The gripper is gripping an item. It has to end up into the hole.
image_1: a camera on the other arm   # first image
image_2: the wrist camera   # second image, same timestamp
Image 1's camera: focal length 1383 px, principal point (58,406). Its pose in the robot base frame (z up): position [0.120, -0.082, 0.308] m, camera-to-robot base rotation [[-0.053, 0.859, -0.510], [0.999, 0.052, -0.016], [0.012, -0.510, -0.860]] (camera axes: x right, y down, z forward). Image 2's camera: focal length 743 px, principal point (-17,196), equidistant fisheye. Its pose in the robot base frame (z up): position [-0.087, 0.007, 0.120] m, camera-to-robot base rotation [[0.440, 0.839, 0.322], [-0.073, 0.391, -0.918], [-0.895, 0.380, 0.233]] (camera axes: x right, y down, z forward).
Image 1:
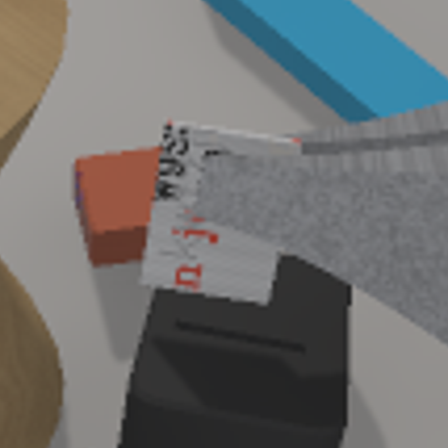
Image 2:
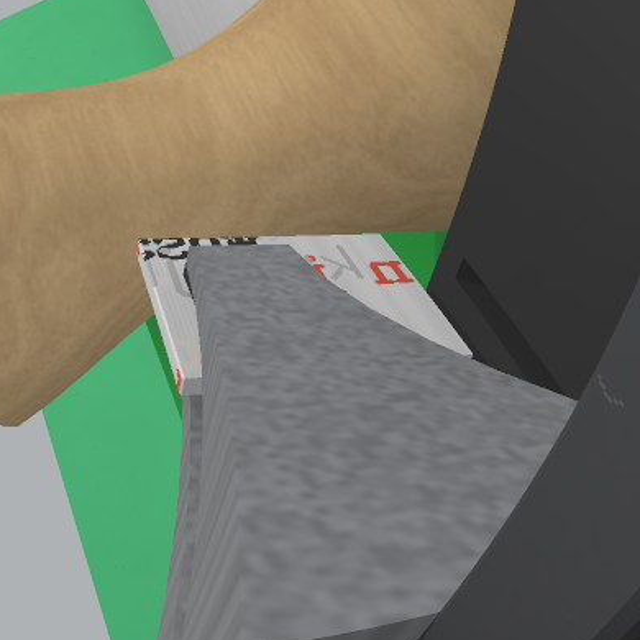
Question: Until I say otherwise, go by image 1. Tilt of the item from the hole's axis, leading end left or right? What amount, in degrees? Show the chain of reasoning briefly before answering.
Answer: Leading end at (204,292)
30 mm back along its center line: (231,142)
If it were straight, that would be at (232,142)
The difference has a component of 0.4 px left
At about 5.74 px/mm, that's 0.4 / 5.74 = 0.1 mm
Its tail end leans asin(0.1 / 30) = 0° that way
Answer: 0°
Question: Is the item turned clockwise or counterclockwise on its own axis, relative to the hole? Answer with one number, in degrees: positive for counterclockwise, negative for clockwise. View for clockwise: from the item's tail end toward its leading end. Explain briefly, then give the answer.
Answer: Across its leading end, its midline runs from (140,282) to (267,301)
Matched to the hole, that would run from (140,280) to (267,303)
So it's rolled about 3° counterclockwise
Answer: 3
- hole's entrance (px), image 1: (239,336)
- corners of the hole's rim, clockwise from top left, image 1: (175,320), (305,344), (305,353), (173,328)
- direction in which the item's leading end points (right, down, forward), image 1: [-0.10, 0.83, 0.55]
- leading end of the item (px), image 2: (421,295)
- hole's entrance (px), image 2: (509,334)
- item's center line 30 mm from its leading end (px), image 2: (175,307)
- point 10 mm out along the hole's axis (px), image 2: (440,341)
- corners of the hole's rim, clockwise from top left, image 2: (463,257), (571,403), (557,425), (455,278)
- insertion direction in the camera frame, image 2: [1.00, 0.00, 0.00]
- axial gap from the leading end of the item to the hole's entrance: 8.1 mm
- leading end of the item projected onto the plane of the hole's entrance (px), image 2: (475,291)
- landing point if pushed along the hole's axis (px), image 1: (197,329)
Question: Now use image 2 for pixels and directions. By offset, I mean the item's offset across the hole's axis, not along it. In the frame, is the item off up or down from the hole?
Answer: up
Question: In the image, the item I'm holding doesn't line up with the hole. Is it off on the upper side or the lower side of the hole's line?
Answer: upper
